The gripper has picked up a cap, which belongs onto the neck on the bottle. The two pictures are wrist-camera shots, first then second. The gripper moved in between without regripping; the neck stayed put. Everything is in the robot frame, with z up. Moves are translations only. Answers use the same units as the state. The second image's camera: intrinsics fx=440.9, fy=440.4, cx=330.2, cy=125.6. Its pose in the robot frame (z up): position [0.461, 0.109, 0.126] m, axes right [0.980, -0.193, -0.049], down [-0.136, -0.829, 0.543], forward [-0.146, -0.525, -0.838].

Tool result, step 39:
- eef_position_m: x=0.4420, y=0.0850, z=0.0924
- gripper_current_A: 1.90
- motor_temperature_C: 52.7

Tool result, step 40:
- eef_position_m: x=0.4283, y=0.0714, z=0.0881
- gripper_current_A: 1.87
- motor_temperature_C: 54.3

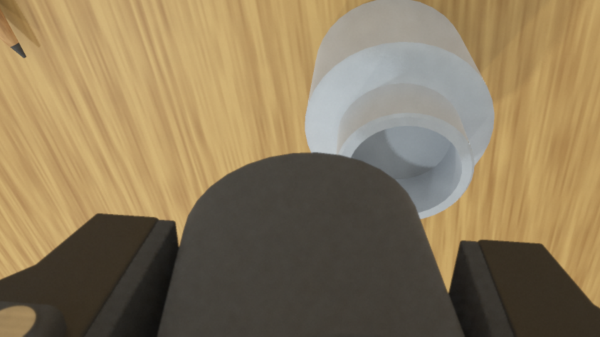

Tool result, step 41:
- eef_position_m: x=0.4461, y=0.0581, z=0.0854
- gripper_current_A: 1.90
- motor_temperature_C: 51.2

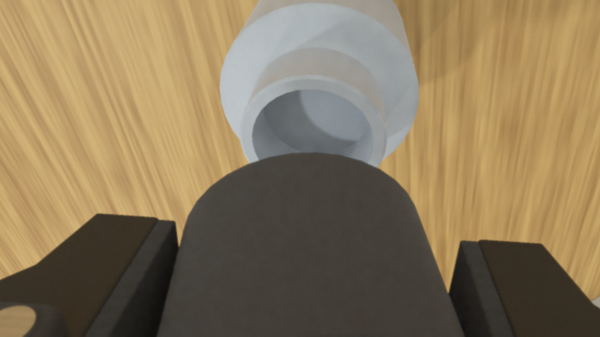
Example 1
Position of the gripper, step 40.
x=0.4283, y=0.0714, z=0.0881
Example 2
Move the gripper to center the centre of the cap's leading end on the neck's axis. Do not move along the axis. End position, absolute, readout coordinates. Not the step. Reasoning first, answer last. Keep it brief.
Now at x=0.4461, y=0.0581, z=0.0854
Move by x=-0.0010, y=0.0003, z=0.0000
x: 0.4461 - 0.0010 = 0.4451
y: 0.0581 + 0.0003 = 0.0584
z: 0.0854 + 0.0000 = 0.0854
Answer: x=0.4451, y=0.0584, z=0.0854
